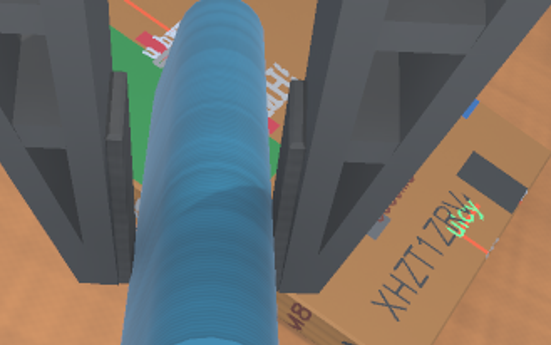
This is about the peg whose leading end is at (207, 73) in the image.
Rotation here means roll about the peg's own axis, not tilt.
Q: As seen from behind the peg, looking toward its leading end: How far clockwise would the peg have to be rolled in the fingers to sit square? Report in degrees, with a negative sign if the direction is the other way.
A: -19

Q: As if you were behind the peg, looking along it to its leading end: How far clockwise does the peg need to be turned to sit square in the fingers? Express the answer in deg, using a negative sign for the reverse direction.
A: -19

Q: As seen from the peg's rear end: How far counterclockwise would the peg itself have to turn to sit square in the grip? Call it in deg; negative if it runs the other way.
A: 19

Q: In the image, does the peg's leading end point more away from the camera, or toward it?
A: away
